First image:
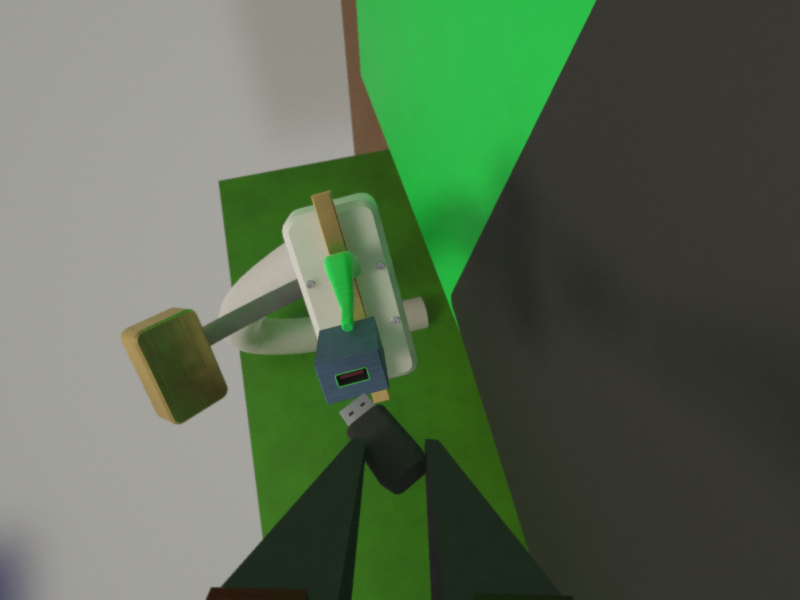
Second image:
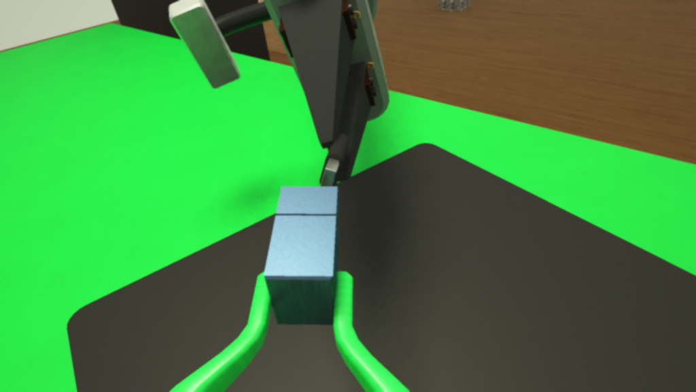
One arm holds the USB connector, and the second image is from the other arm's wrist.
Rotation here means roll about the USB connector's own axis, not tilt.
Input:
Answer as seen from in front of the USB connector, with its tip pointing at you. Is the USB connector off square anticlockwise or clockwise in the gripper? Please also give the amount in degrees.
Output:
clockwise, 31.6°

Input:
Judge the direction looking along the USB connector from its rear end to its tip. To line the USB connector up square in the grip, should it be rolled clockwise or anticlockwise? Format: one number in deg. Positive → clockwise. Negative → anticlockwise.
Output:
31.6

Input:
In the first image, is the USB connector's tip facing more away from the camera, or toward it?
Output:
away

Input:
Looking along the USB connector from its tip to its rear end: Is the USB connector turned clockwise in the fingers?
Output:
yes
